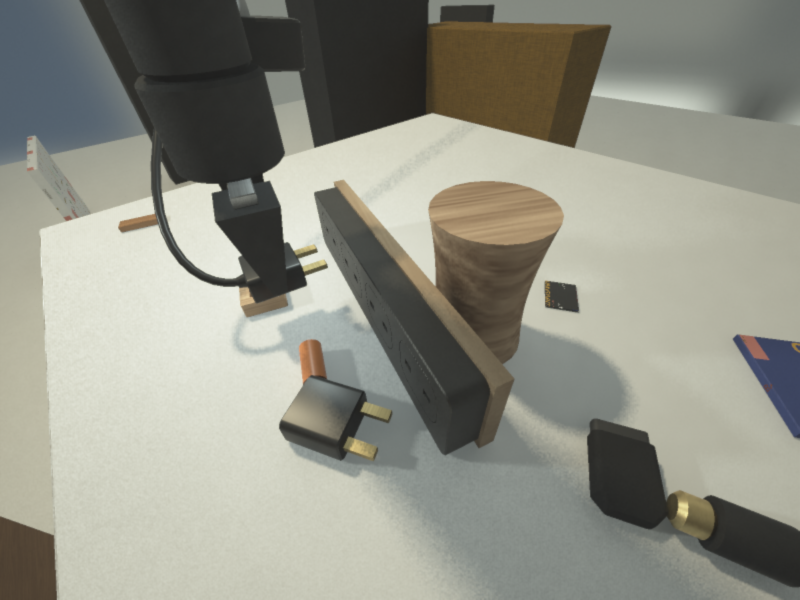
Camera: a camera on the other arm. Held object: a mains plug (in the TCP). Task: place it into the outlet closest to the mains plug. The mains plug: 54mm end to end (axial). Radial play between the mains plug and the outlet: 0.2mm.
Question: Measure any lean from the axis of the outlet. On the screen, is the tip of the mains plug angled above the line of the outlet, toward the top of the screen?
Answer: Yes
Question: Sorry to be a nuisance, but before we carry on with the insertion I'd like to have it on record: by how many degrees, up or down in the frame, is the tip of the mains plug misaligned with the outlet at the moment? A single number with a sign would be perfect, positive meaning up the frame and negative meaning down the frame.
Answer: +2°
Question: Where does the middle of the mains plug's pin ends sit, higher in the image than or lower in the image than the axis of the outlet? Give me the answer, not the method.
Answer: higher
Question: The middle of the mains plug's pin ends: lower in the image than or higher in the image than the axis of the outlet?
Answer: higher
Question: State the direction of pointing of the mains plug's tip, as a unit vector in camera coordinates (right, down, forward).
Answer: [0.88, -0.35, 0.32]
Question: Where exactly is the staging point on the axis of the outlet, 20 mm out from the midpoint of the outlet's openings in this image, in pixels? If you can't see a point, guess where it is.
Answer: (325, 277)
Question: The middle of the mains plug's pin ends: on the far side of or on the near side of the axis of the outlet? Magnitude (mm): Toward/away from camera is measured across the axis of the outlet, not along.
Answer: Can't tell exactly from this view: probably between 15 mm to the near side and 3 mm to the far side. I'd look again from closer, or from another side.
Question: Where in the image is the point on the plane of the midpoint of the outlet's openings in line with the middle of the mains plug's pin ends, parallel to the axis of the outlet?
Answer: (344, 249)
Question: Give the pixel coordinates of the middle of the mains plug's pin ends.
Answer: (321, 255)
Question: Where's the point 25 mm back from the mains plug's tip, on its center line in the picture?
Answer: (288, 266)
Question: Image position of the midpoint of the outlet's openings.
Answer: (351, 270)
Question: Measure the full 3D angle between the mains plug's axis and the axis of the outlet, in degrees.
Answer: 4
